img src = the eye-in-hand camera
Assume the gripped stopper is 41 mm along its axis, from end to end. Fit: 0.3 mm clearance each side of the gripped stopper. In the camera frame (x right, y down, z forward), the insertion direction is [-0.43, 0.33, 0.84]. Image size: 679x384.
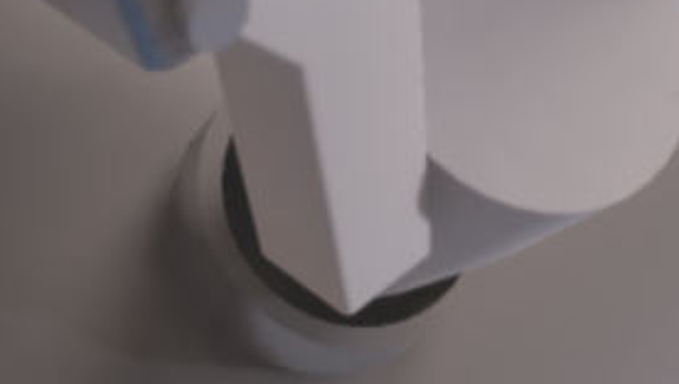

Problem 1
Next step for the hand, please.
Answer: It's lined up and straight, so push it straight in.

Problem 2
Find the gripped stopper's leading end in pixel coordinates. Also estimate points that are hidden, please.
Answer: (362, 184)

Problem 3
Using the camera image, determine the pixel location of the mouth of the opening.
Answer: (354, 193)

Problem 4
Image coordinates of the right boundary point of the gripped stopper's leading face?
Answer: (466, 200)

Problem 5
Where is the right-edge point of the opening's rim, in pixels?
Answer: (478, 212)

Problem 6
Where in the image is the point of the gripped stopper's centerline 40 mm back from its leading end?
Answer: (529, 43)

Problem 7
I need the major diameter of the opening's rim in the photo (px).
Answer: 272 px

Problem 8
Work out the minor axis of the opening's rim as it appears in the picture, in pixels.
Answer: 242 px

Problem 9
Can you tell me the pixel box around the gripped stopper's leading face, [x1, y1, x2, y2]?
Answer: [252, 77, 466, 296]

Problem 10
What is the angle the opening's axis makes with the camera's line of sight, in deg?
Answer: 27°

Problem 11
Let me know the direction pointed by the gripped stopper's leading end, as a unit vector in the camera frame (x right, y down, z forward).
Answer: [-0.43, 0.33, 0.84]

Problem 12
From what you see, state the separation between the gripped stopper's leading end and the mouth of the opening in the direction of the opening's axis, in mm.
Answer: 3 mm

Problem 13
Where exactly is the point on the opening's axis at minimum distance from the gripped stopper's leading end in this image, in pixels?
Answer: (363, 186)

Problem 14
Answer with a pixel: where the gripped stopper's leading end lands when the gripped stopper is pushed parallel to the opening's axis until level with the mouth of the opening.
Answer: (353, 192)

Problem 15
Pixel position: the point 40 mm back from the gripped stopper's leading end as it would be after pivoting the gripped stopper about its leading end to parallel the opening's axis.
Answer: (529, 40)

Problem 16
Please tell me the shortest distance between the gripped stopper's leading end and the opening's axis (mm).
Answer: 0 mm
